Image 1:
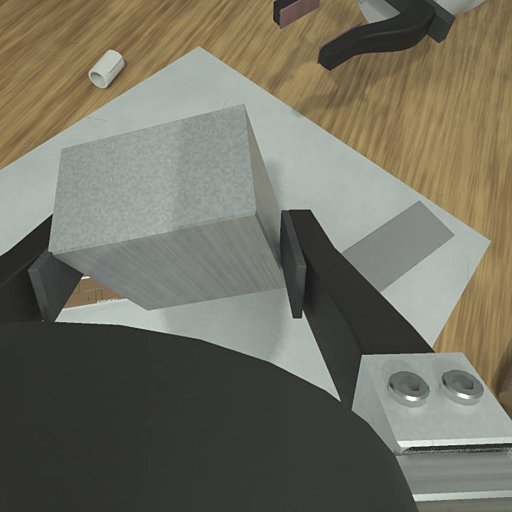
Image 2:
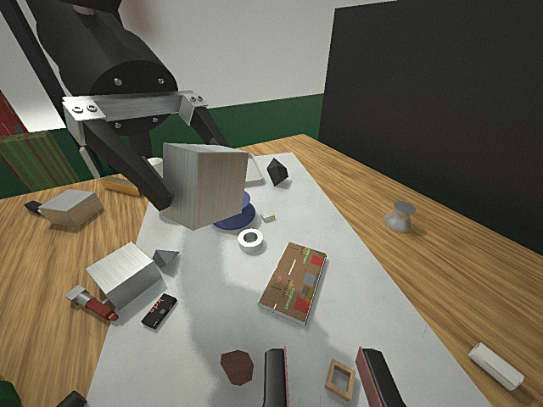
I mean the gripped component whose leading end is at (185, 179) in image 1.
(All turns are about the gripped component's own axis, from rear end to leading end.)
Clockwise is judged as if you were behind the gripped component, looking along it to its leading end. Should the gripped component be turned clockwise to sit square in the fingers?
Yes
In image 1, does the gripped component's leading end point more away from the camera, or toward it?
Away
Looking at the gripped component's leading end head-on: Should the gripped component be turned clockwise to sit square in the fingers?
No
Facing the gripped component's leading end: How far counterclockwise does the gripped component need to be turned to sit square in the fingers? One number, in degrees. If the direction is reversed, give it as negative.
+15
